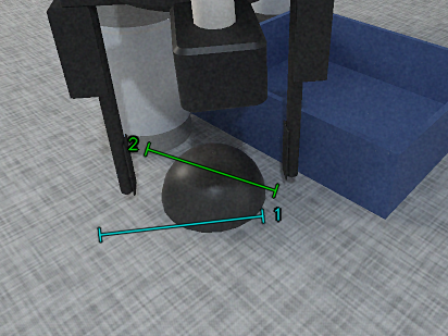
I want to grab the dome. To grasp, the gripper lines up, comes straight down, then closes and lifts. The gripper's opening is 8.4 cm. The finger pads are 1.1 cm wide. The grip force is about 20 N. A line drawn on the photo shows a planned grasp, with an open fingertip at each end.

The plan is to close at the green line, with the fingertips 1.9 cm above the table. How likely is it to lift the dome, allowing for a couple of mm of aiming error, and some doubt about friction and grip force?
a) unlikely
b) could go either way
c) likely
a
